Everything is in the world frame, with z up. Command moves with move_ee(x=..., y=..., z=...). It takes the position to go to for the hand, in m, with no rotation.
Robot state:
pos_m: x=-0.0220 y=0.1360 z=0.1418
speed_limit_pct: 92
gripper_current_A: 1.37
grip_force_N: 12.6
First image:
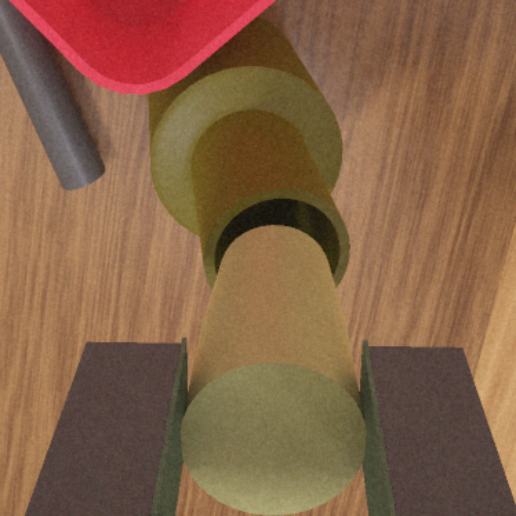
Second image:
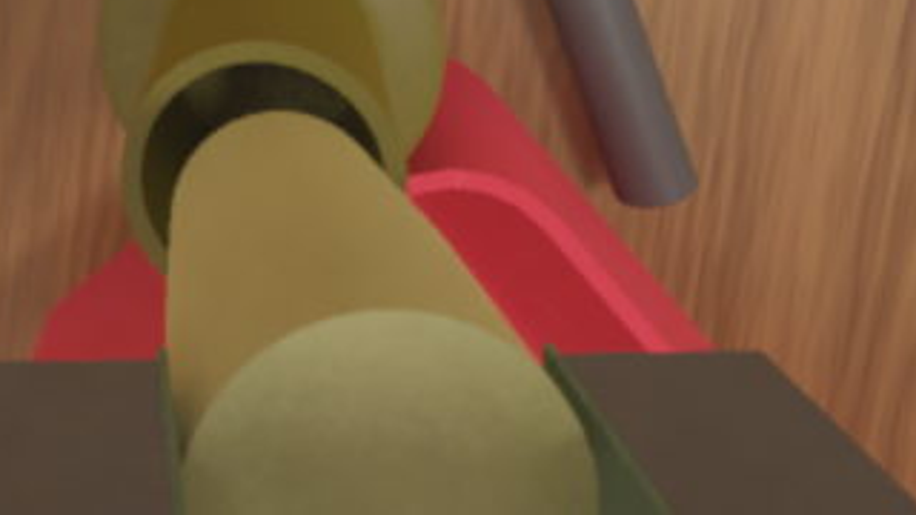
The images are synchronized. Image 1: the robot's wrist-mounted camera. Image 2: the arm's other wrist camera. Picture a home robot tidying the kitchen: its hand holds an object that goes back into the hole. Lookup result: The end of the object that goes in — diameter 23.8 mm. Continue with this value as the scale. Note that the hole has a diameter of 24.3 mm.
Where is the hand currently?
x=-0.0220 y=0.1360 z=0.1418
